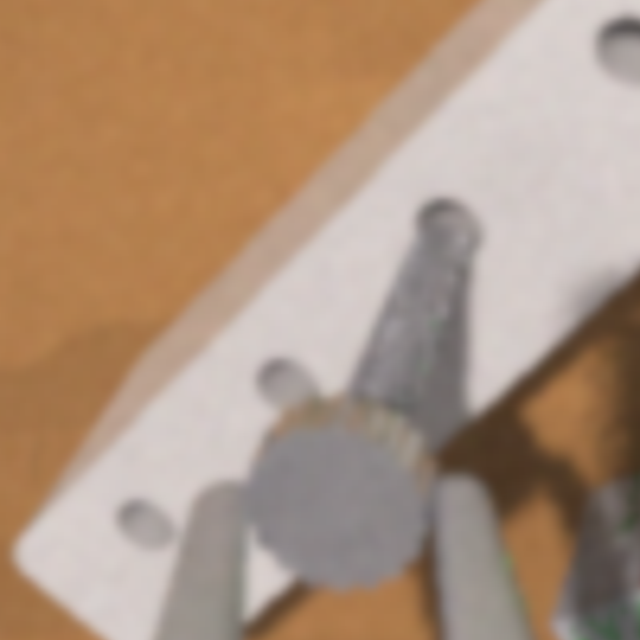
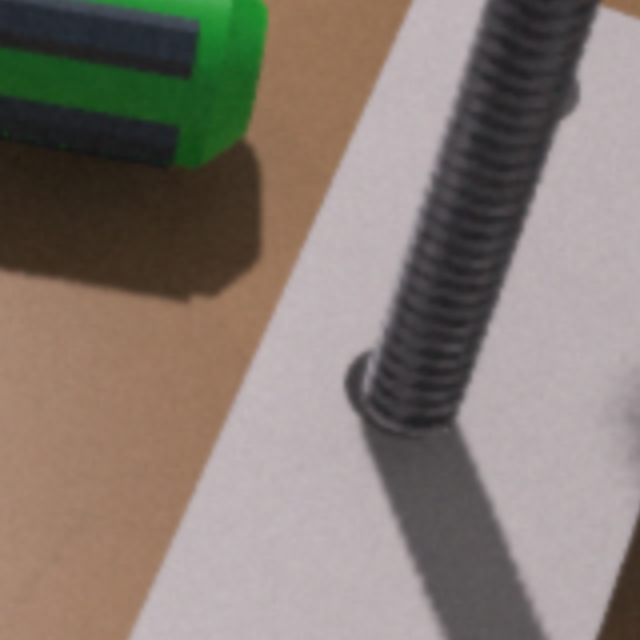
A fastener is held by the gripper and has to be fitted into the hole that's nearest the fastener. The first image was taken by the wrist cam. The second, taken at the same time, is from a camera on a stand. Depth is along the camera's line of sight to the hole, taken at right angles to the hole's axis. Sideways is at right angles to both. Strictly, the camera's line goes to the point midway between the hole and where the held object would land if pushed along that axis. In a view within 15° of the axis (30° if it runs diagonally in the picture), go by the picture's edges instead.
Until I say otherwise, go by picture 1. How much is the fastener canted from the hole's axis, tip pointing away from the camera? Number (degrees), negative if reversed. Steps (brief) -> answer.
If it were straight, the fastener would be seen about 36° from end-on
It's seen about 28° from end-on
Its back end leans 36 - 28 = 8° closer to the camera, so its tip points farther from the camera
=> 8
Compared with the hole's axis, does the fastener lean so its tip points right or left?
left
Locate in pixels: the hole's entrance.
(448, 230)
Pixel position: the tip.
(441, 249)
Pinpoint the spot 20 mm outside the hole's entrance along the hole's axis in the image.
(389, 350)
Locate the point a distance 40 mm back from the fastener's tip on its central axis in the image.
(348, 475)
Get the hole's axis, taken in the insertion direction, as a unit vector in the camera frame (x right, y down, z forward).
[0.28, -0.40, 0.87]
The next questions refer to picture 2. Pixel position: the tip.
(408, 402)
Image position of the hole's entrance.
(402, 391)
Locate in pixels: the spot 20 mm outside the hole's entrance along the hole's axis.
(474, 171)
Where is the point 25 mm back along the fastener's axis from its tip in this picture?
(516, 80)
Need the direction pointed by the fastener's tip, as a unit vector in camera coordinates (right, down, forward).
[-0.11, 0.75, 0.65]
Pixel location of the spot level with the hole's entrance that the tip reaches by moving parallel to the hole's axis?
(405, 413)
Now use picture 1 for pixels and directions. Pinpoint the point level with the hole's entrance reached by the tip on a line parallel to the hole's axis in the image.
(444, 244)
